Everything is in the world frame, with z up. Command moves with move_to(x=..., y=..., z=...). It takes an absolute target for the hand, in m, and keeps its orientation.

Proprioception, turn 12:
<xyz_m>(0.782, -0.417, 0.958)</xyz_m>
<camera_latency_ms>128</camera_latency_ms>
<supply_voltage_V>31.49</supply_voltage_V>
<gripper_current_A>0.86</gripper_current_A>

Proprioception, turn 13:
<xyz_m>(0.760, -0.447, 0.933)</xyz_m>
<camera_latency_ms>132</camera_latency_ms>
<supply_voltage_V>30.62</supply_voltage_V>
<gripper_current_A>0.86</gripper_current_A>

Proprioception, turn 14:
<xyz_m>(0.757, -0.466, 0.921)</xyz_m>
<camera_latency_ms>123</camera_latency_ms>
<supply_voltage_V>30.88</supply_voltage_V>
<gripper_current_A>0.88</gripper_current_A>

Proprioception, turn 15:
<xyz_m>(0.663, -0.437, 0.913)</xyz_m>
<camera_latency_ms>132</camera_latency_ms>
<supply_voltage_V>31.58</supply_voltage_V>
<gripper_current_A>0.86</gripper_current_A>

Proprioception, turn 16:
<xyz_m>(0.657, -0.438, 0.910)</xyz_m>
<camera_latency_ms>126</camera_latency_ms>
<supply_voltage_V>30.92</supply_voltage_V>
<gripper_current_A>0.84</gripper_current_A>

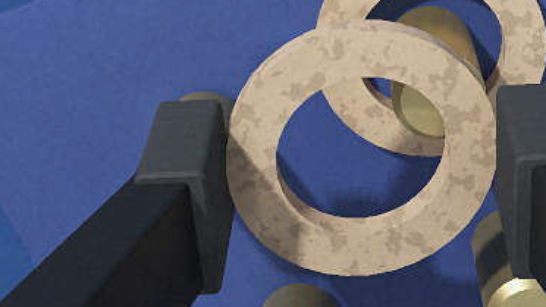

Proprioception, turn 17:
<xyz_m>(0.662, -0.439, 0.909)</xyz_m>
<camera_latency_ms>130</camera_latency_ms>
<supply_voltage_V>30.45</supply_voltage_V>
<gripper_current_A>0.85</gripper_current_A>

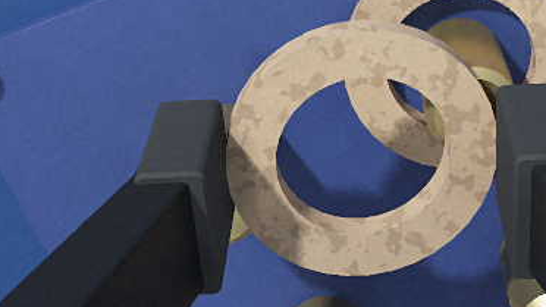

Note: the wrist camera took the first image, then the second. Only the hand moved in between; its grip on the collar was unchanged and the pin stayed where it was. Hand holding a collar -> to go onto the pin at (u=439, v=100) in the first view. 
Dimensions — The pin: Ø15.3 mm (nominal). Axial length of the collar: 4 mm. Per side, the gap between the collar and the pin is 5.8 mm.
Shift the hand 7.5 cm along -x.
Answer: move_to(x=0.587, y=-0.439, z=0.909)
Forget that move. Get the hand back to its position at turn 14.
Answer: move_to(x=0.757, y=-0.466, z=0.921)
